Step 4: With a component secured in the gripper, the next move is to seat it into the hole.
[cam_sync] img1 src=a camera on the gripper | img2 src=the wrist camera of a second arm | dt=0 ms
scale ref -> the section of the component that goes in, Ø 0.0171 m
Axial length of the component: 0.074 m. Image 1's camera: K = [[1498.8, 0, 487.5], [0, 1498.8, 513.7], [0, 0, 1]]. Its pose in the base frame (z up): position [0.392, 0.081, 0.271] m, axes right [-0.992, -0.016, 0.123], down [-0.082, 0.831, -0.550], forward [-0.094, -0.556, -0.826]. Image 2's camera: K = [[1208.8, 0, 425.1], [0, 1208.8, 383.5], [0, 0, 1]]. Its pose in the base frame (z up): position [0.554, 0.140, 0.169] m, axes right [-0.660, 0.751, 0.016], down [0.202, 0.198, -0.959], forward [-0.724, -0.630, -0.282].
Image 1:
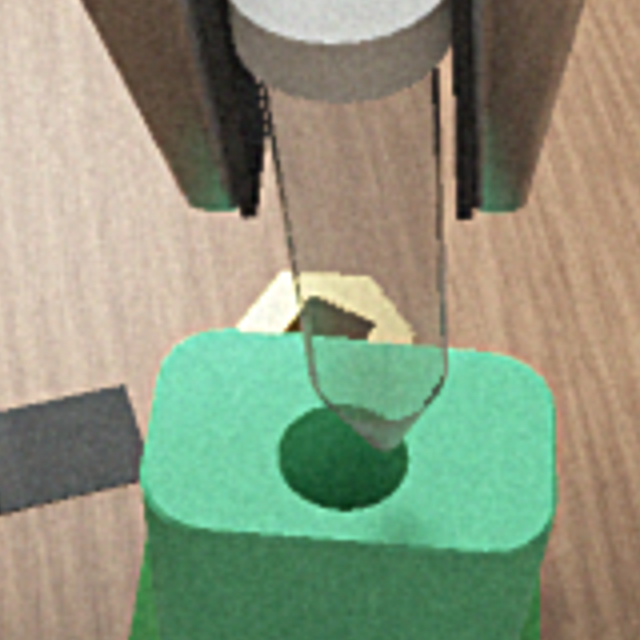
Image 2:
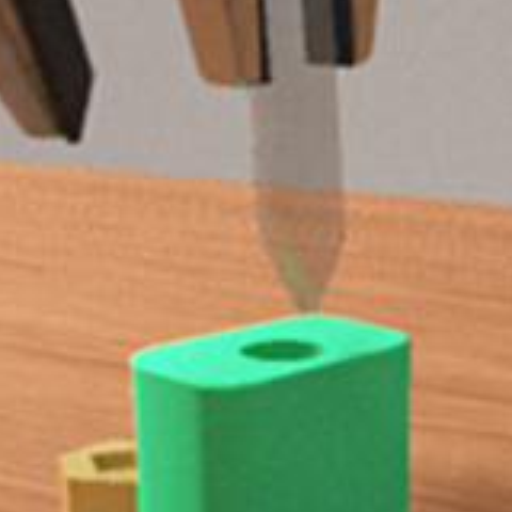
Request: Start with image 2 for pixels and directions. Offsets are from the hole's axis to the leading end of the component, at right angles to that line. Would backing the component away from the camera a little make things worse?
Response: Yes
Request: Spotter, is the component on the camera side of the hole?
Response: No
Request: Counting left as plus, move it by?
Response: 5 mm
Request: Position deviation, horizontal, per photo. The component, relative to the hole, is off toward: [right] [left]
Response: Right
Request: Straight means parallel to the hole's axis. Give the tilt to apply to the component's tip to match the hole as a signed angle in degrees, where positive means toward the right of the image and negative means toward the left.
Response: -4°
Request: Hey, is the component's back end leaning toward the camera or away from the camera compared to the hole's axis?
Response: Toward
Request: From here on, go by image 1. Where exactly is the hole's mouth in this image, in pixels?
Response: (343, 456)
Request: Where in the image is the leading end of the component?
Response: (385, 436)
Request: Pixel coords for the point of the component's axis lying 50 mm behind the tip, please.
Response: (358, 157)
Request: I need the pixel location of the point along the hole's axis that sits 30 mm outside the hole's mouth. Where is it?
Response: (354, 308)
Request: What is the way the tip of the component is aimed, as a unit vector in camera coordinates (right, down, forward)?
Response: [0.00, 0.52, 0.85]
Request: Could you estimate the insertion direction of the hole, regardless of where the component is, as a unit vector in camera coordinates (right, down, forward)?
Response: [-0.12, 0.55, 0.83]
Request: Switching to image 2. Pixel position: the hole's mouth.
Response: (283, 350)
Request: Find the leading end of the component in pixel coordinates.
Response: (308, 309)
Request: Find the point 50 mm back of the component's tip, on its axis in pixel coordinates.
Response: (288, 57)
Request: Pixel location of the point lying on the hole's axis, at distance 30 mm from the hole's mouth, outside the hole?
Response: (280, 202)
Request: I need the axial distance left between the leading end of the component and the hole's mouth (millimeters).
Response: 8 mm
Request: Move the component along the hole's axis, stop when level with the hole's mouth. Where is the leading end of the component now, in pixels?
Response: (308, 347)
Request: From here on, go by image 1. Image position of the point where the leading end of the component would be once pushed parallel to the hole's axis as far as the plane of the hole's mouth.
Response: (381, 471)
